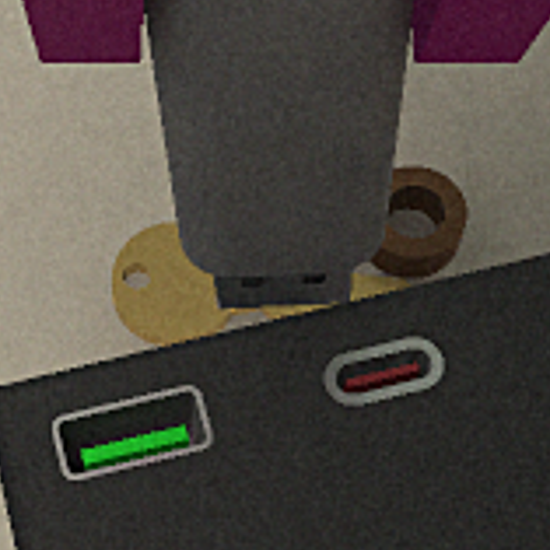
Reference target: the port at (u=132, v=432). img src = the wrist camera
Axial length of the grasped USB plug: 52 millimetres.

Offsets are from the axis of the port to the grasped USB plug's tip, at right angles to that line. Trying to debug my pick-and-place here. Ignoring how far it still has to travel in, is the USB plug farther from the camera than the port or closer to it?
Farther
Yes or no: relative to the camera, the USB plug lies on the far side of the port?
Yes
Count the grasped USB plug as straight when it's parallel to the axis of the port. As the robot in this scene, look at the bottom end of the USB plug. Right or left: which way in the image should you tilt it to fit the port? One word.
left
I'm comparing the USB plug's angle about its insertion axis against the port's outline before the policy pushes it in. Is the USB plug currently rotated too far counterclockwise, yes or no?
No.
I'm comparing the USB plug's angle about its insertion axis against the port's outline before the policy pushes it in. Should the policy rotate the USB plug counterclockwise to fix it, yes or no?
Yes.
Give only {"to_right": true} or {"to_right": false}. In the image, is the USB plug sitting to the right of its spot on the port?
{"to_right": true}
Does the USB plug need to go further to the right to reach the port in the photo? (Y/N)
N
